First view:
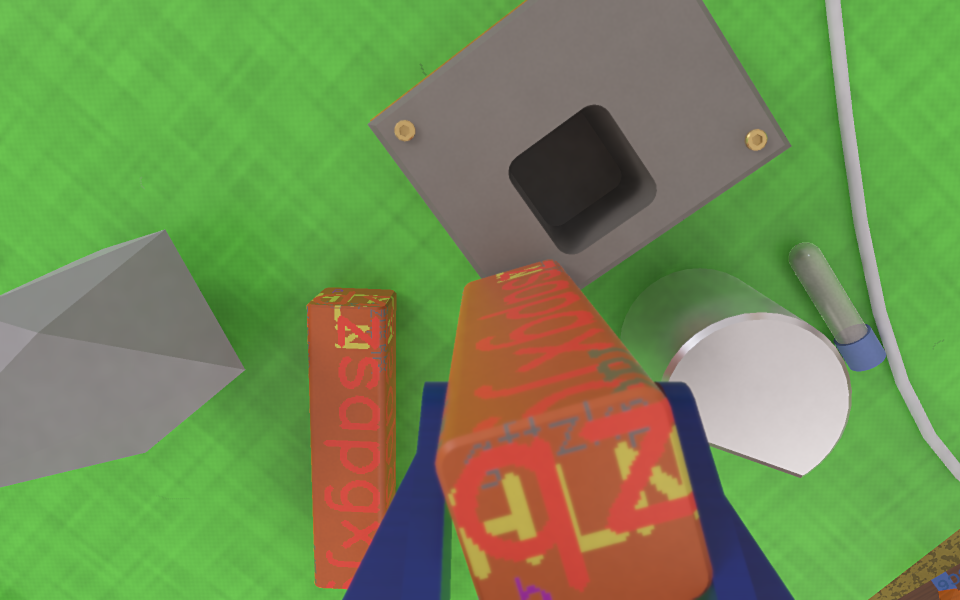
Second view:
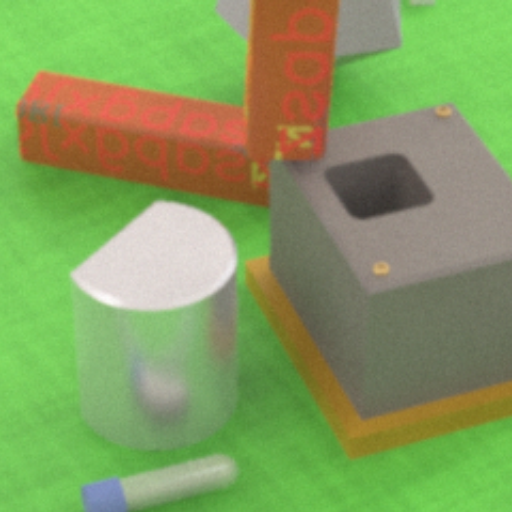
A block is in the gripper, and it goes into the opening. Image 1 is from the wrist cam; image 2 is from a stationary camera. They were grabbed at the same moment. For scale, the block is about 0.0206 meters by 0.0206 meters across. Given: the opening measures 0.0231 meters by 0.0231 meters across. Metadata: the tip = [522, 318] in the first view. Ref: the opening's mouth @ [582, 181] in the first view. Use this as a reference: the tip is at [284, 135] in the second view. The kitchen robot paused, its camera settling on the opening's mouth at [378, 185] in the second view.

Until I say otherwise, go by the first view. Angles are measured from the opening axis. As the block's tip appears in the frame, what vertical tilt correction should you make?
Tip tilted up

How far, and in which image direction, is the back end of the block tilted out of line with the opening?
1.6° to the right

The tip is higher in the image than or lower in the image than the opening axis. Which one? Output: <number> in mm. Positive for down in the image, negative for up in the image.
27.5

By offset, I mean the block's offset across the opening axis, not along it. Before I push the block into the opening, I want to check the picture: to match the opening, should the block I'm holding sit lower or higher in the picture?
higher

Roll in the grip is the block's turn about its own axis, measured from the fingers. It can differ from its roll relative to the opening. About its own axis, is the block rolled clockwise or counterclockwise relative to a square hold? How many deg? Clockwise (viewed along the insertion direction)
counterclockwise, 16.5 degrees

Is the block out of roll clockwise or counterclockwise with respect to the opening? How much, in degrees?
clockwise, 19.4 degrees

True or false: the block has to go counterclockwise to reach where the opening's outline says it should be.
True.
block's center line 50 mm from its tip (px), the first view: [544, 399]
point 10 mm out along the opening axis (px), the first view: [588, 185]
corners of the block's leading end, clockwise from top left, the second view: [245, 111], [320, 113], [323, 160], [247, 158]
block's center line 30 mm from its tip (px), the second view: [291, 38]
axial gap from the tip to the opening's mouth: 2.0 mm
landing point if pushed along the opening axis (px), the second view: [284, 142]
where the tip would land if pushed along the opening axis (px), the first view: [522, 315]

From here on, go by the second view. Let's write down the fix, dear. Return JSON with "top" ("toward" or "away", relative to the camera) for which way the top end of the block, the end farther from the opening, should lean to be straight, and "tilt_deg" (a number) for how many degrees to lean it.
{"top": "away", "tilt_deg": 2.2}

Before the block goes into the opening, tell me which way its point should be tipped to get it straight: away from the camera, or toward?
Toward
